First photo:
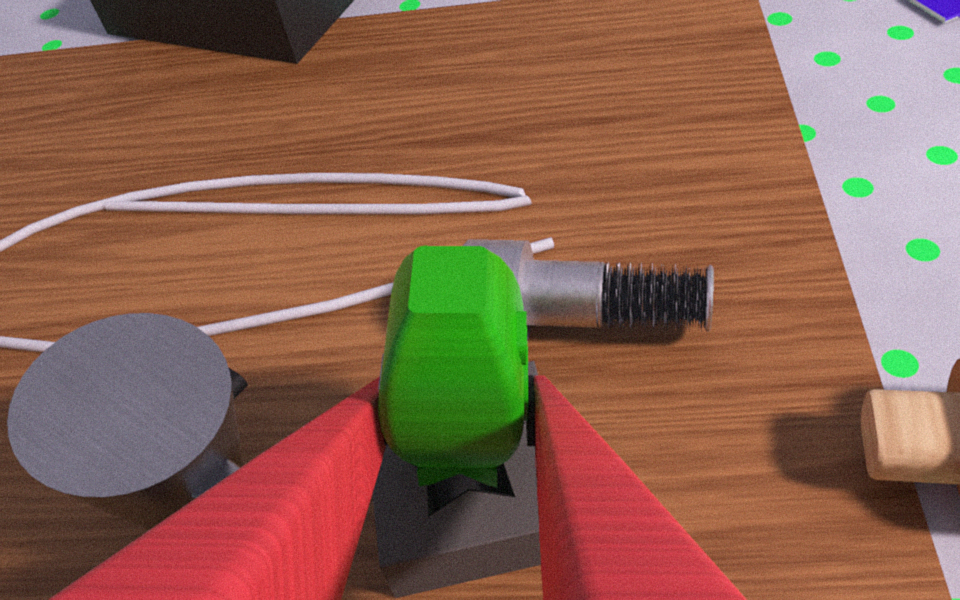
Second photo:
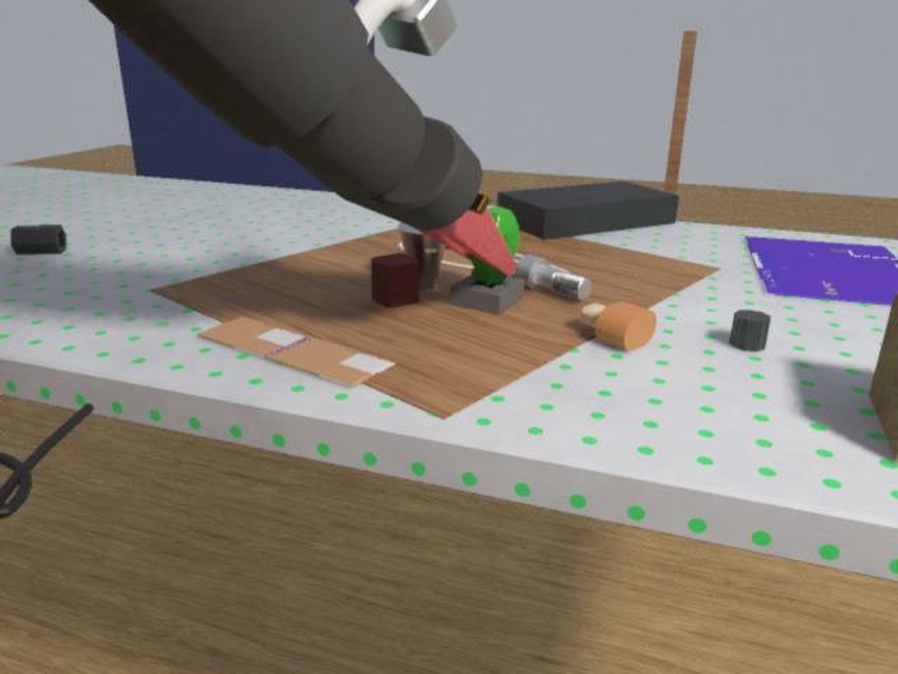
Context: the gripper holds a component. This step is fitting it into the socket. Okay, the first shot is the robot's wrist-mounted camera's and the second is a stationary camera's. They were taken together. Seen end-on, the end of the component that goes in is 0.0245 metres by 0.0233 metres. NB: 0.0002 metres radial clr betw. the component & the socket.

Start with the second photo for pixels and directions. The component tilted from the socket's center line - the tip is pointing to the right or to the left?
Left
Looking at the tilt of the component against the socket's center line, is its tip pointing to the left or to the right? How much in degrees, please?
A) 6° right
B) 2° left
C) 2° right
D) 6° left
D
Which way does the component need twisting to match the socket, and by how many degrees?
Counterclockwise, 11°
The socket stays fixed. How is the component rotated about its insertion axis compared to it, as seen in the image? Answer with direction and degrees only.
clockwise 11 degrees
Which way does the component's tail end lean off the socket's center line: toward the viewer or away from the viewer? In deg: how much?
Toward, 3°
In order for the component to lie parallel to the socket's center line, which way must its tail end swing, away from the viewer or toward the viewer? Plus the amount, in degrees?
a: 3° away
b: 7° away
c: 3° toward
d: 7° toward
a
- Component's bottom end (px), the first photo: [460, 451]
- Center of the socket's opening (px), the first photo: [462, 455]
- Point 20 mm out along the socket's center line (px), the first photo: [445, 400]
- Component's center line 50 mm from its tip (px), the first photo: [449, 285]
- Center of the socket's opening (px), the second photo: [487, 282]
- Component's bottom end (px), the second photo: [488, 280]
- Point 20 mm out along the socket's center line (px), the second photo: [488, 255]
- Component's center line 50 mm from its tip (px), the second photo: [498, 212]
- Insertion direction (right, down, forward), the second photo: [-0.01, 0.92, 0.38]
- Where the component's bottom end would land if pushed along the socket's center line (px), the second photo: [487, 282]
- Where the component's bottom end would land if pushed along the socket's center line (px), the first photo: [461, 455]
